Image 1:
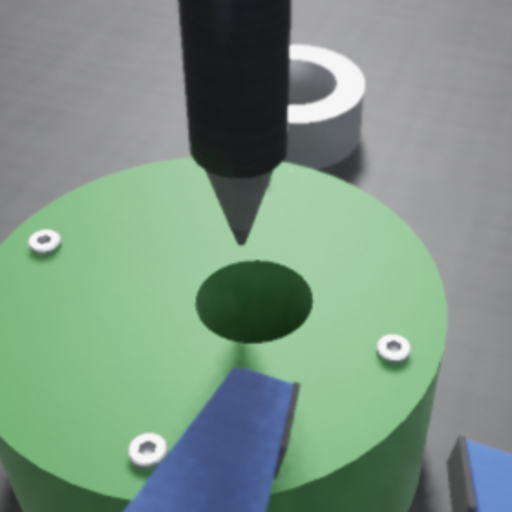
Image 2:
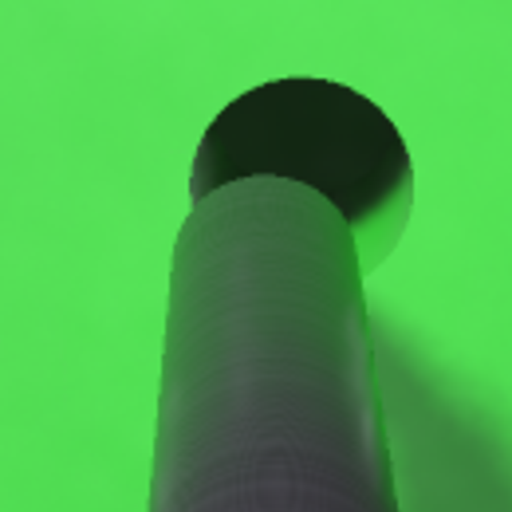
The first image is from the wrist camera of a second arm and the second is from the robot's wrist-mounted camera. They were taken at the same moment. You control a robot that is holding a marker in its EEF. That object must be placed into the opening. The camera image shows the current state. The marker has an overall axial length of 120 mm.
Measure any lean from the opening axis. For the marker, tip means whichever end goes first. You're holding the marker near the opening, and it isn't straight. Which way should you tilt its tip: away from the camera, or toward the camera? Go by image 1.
toward
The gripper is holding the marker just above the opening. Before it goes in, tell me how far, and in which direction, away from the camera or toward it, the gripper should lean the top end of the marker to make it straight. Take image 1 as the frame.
2 degrees, away from the camera
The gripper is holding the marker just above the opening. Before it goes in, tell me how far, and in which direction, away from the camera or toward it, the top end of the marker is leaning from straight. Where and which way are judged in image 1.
2 degrees, toward the camera
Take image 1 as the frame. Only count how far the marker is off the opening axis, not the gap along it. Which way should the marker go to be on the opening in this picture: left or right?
right
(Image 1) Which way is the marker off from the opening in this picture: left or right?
left
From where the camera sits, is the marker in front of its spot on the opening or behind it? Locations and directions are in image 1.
behind
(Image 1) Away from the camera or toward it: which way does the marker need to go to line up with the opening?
toward
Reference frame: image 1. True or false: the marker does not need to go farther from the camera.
True
